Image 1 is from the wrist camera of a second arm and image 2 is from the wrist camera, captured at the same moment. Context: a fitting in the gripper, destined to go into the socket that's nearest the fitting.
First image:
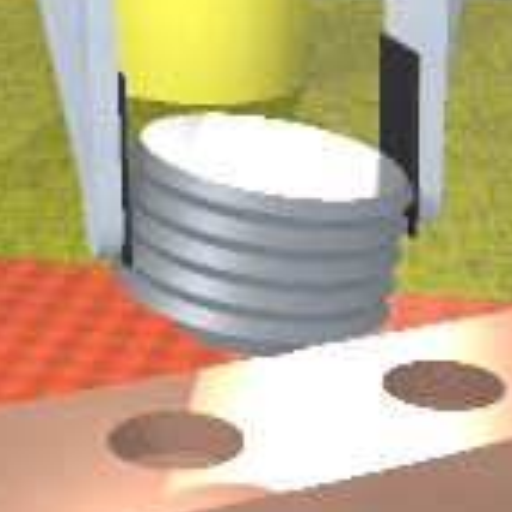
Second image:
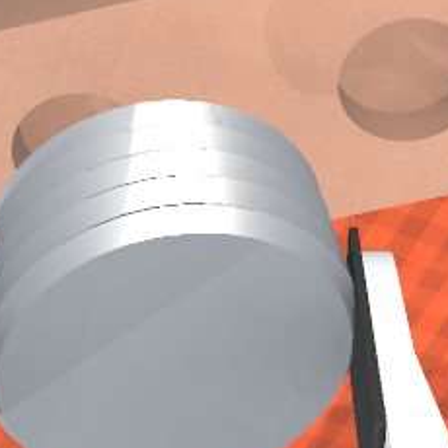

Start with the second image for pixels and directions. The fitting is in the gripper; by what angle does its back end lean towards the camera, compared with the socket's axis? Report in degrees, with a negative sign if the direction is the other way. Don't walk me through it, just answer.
-1
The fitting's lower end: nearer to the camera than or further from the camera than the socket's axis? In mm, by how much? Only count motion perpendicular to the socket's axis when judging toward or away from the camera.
5.4 mm nearer
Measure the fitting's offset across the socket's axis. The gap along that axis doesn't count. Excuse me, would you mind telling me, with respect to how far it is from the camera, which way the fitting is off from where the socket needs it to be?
Too near the camera
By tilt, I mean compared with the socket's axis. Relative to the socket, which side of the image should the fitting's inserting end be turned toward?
Right
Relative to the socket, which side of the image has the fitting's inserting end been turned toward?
Left
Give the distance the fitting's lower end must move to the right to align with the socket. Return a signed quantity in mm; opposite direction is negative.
-10.9
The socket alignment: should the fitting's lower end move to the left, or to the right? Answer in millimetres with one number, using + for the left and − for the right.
10.9
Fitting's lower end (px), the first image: (243, 329)
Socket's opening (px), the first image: (176, 440)
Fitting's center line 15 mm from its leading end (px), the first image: (258, 241)
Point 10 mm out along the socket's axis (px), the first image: (177, 382)
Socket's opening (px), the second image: (83, 152)
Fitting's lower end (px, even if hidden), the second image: (153, 200)
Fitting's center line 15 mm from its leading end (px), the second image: (165, 279)
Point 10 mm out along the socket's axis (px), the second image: (76, 194)
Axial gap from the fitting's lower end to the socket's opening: 16.4 mm
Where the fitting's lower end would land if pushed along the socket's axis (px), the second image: (157, 130)
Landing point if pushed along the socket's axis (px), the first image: (240, 423)
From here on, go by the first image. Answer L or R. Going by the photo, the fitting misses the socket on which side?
R
